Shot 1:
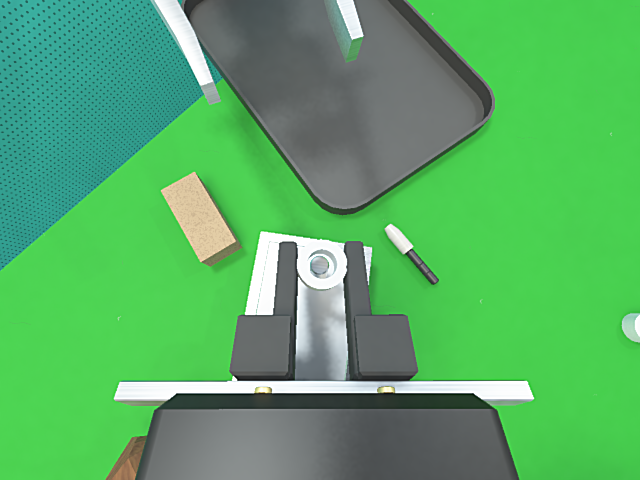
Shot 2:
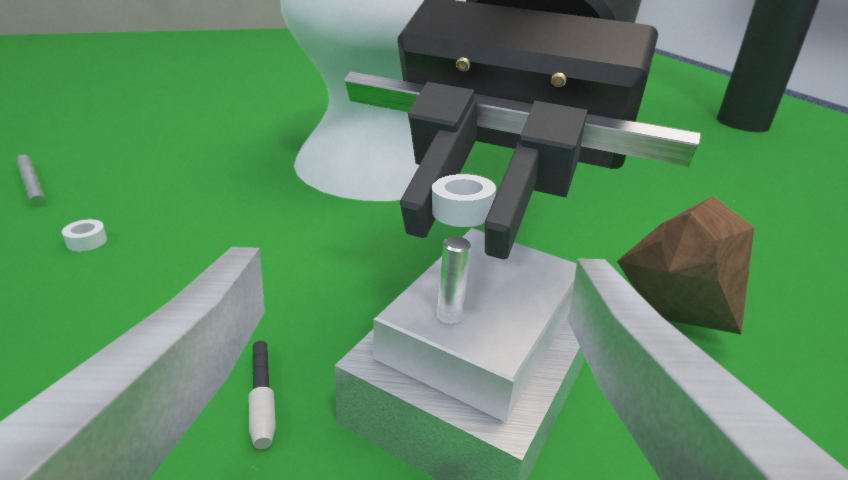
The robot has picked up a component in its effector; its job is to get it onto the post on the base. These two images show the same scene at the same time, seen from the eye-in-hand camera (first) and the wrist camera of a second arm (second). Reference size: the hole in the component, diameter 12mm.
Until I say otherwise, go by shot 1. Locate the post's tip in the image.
(319, 264)
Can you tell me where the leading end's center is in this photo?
(319, 267)
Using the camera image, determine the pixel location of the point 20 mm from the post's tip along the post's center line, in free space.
(320, 256)
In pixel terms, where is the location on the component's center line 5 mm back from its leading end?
(321, 265)
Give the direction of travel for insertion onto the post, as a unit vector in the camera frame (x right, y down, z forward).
[0.00, 0.22, 0.98]
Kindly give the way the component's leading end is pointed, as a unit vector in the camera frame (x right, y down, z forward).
[-0.08, 0.22, 0.97]
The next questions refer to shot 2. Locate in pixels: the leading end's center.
(463, 212)
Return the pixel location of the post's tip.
(457, 242)
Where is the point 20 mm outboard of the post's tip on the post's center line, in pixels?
(463, 186)
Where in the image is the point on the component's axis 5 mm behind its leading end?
(463, 198)
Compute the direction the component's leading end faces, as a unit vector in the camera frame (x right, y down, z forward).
[0.01, 0.87, 0.49]
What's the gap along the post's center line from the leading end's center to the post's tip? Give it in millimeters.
9.6 mm
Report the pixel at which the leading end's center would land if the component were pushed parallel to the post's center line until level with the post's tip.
(460, 238)
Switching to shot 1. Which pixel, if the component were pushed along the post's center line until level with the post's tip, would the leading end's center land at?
(319, 271)
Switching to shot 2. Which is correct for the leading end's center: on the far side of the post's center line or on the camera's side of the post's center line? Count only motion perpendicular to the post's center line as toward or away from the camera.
Far side
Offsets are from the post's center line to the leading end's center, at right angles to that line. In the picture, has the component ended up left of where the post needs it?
No
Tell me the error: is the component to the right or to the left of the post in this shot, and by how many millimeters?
To the right, 0.8 millimeters
